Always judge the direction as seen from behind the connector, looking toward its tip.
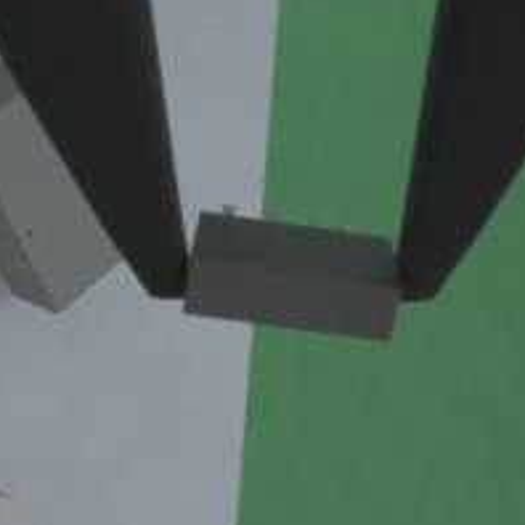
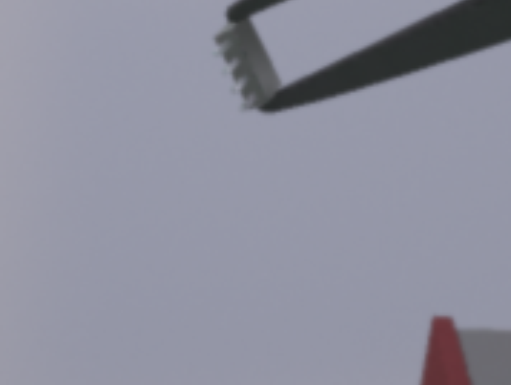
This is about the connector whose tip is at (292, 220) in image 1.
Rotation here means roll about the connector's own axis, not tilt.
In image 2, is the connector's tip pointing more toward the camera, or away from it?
Toward
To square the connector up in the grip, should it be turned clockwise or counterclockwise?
Counterclockwise
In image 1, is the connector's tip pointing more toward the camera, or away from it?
Away
